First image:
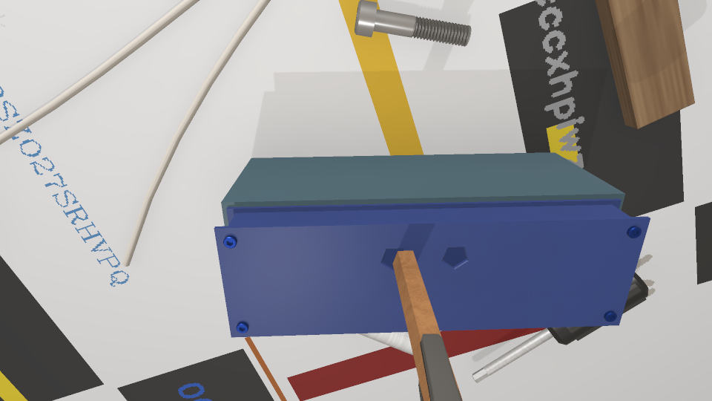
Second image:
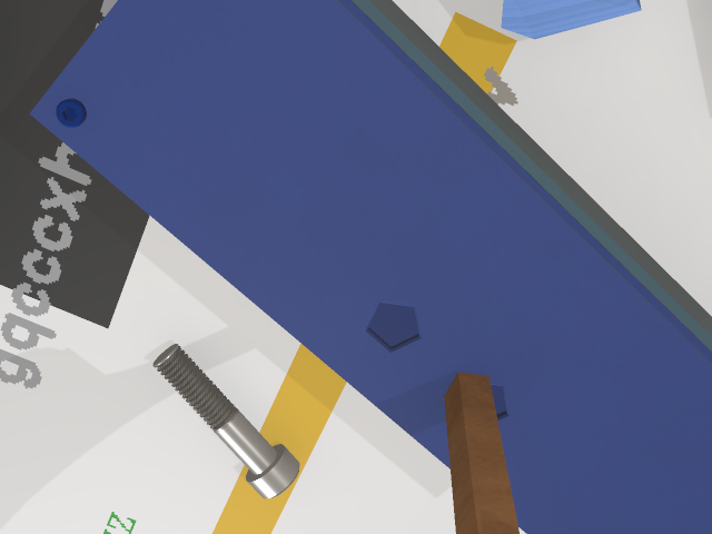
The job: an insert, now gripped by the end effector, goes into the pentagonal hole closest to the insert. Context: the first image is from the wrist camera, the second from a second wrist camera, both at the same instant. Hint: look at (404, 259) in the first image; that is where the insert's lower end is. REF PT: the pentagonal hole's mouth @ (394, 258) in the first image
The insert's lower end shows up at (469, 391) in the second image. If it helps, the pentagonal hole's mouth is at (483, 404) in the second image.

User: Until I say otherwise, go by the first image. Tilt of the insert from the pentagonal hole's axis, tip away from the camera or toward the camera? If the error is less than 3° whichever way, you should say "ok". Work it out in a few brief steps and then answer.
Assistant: If it were straight, the insert would be seen about 32° from end-on
It's seen about 32° from end-on
Its rear end leans 32 - 32 = 0°
Final answer: ok
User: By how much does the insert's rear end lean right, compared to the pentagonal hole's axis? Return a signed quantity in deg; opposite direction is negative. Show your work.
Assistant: Tip at (404, 259)
30 mm back along its center line: (418, 306)
If it were straight, that would be at (418, 307)
The difference has a component of 0.2 px right
At about 3.09 px/mm, that's 0.2 / 3.09 = 0.1 mm
Its rear end leans asin(0.1 / 30) = 0° that way
Final answer: 0
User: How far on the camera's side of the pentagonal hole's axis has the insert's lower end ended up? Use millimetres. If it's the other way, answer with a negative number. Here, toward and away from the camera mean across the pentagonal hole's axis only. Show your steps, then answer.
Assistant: The first image: tip at (404, 259), pentagonal hole at (394, 258)
The second image: tip at (469, 391), pentagonal hole at (483, 404)
Let g be the gap along the axis, d the offset away from the first image's camera, and s the offset to the right in the first image
s ≈ 3.9 mm
In the first image it looks 1.0 mm out along the axis: 0.52 g + 0.85 d - 0.02 s = 1.0
In the second image it looks -2.9 mm out along the axis: 0.51 g - 0.65 d - 0.56 s = -2.9
Solving: g = 0.1 mm, d = 1.2 mm
Final answer: -1.2
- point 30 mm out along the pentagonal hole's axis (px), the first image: (405, 306)
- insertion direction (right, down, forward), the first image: [-0.04, -0.39, 0.92]
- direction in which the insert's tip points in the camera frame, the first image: [-0.04, -0.38, 0.92]
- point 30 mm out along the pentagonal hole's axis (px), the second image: (501, 498)
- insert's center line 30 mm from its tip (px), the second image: (483, 484)
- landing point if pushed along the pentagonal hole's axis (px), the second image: (469, 390)
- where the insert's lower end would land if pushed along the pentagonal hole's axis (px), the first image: (404, 259)
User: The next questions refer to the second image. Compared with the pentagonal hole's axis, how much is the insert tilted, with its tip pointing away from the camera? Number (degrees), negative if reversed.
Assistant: 0
